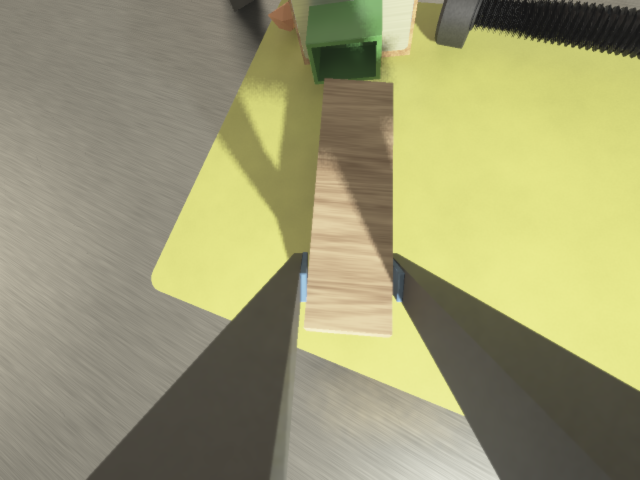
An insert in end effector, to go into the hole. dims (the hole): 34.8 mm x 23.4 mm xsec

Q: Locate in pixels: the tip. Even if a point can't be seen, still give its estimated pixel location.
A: [355, 95]
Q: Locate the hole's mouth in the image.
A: [345, 62]
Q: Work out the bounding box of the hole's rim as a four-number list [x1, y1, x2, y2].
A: [311, 40, 376, 81]
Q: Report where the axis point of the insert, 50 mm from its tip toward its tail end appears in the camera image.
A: [351, 179]
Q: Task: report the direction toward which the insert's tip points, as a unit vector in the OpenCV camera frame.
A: [0.08, -0.96, 0.27]
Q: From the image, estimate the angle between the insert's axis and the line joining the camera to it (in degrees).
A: 48°
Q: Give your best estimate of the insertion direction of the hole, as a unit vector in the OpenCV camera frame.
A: [0.07, -0.96, 0.27]
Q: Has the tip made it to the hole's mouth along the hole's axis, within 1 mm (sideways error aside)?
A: No
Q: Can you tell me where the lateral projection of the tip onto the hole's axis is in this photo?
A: [343, 97]
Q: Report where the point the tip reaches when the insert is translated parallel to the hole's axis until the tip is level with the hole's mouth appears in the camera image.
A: [357, 61]
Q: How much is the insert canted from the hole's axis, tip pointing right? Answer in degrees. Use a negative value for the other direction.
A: 0
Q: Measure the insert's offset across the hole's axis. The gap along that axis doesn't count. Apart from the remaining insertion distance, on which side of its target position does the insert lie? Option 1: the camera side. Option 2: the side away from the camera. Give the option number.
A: 1
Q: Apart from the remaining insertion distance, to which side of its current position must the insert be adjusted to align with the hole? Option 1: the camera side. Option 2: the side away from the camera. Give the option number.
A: 2
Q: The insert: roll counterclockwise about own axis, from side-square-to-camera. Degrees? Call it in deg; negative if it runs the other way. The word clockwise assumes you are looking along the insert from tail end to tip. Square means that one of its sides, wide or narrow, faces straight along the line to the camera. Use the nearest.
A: -6
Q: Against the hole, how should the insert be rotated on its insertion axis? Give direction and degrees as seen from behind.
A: Anticlockwise 11°
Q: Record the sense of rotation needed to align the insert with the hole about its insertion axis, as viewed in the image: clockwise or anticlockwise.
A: anticlockwise
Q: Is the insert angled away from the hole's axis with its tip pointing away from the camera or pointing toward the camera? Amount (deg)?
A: 0°
